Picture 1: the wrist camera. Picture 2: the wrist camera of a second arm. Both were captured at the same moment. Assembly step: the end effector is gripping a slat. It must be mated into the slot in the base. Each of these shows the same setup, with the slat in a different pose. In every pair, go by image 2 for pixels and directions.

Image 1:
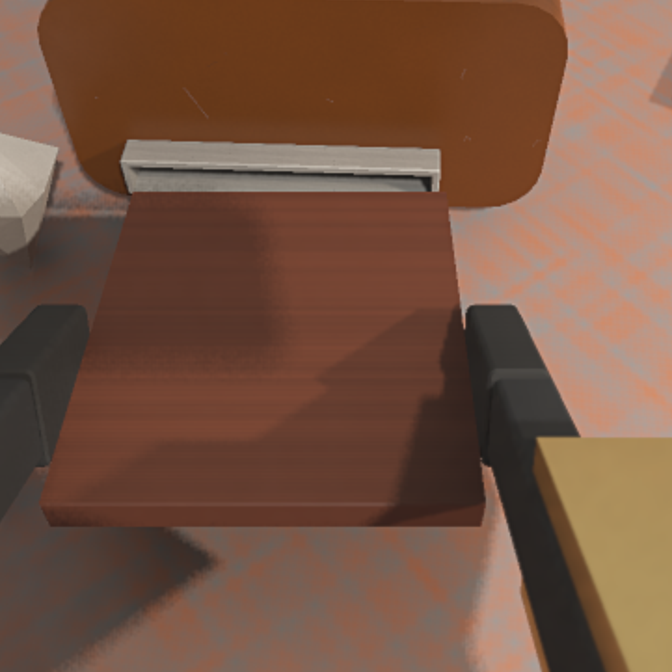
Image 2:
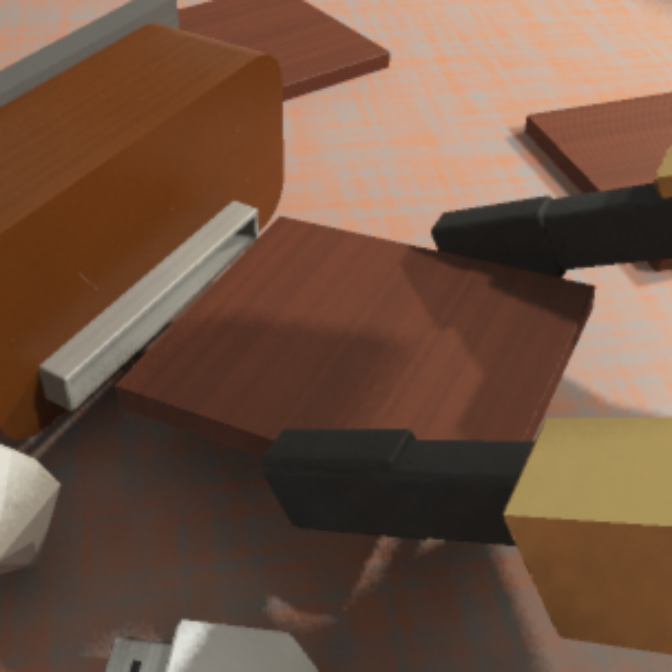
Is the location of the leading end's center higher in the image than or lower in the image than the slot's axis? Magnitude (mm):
higher, 2.9 mm

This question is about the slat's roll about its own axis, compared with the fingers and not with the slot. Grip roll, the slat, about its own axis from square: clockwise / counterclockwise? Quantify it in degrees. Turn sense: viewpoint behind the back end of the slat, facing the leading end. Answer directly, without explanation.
0.0°

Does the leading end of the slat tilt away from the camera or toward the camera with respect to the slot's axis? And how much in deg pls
away, 2.7°

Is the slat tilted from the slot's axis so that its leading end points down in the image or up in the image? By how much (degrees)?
down, 6.2°
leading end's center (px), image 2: [207, 301]
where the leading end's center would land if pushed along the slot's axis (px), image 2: [181, 290]

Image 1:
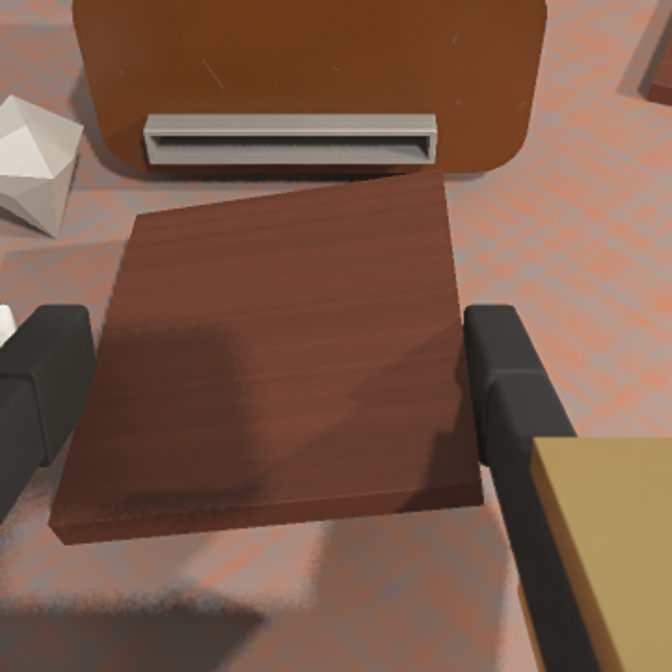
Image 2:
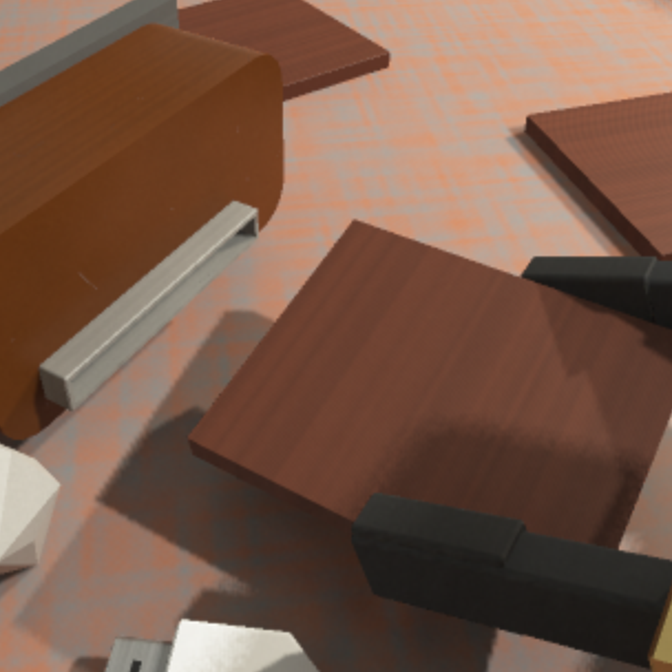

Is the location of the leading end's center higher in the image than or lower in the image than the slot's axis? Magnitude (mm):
higher, 3.9 mm

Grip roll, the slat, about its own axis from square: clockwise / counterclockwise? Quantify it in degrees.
counterclockwise, 10.0°

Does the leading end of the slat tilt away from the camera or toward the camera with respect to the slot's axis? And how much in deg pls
0.0°

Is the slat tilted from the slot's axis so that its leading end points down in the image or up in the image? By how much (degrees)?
0.0°
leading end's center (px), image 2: [279, 327]
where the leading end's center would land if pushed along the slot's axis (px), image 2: [175, 283]

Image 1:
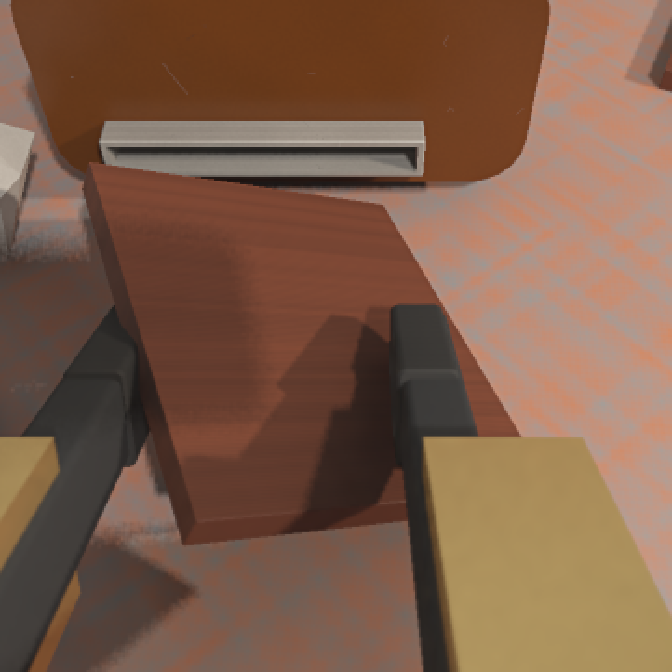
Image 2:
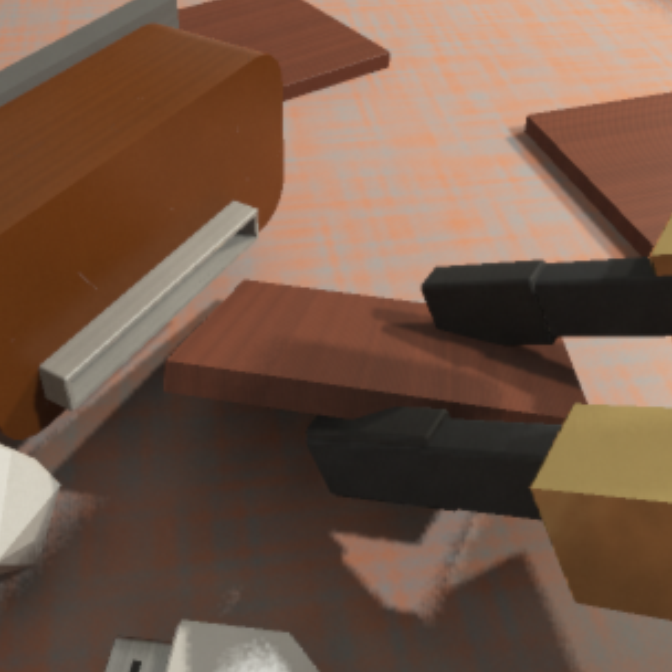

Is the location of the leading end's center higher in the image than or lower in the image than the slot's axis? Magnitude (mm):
lower, 2.3 mm

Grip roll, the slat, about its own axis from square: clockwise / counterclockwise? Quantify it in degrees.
clockwise, 26.4°

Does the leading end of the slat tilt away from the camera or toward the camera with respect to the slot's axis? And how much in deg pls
toward, 14.8°

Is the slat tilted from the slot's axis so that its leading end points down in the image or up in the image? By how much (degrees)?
down, 15.1°
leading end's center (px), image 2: [209, 326]
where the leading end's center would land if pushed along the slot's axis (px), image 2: [166, 308]

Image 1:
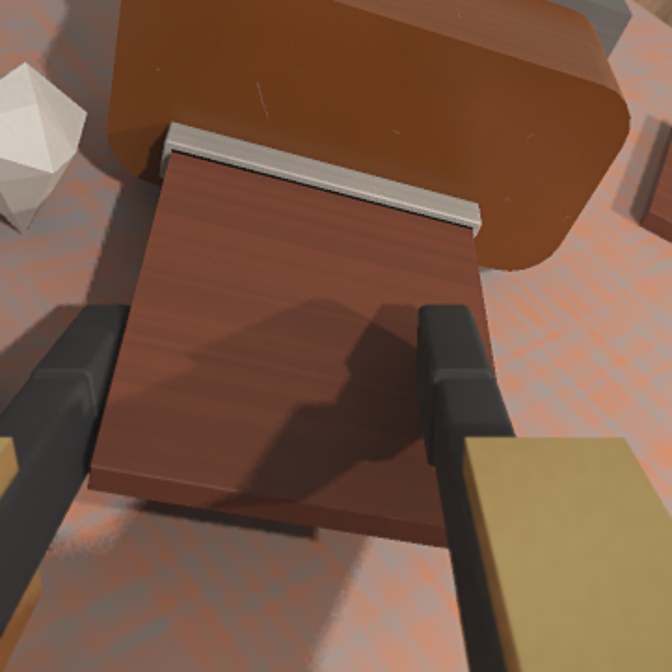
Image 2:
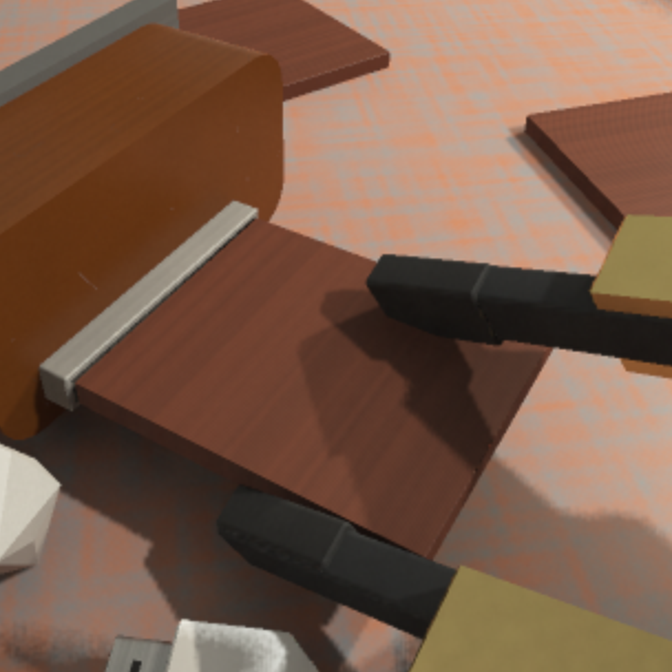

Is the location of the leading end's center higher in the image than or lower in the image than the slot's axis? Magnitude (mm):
0.0 mm

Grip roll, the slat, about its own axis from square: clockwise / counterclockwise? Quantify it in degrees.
clockwise, 17.5°

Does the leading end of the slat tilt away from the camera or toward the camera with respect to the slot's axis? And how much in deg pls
toward, 0.1°

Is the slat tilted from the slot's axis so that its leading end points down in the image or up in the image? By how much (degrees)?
down, 0.1°
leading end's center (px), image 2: [176, 301]
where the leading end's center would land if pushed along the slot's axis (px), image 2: [173, 300]
